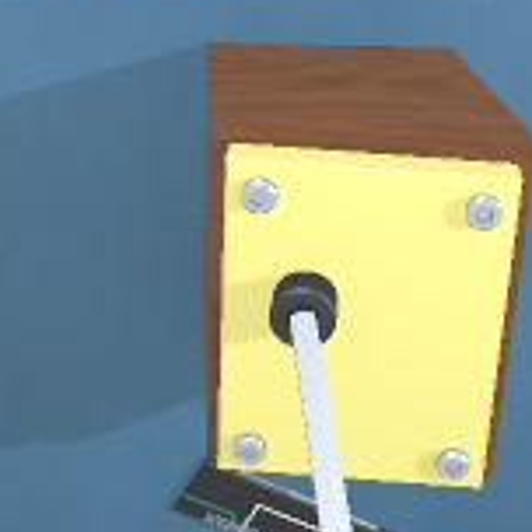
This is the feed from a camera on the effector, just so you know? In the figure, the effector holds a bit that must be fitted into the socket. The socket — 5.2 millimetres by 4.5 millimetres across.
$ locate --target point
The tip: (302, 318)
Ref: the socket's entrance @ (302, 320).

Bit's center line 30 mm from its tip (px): (331, 500)
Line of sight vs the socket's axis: 31°
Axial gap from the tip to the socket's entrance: 0.8 mm
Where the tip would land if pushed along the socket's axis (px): (302, 315)
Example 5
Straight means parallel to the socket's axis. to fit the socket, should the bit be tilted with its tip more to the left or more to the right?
right
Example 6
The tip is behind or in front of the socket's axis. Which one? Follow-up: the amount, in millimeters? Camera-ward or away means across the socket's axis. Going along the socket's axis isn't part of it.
In front, 0.8 mm
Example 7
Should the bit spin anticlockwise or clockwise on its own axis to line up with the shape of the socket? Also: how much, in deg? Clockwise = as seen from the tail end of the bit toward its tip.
Can't tell exactly from this view: probably between 30° clockwise and 3° anticlockwise. A closer look or another angle would help.
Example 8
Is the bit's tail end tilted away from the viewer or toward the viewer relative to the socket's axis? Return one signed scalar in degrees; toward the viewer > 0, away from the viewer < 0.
-19
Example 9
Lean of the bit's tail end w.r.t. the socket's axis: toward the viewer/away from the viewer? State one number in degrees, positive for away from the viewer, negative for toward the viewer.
19
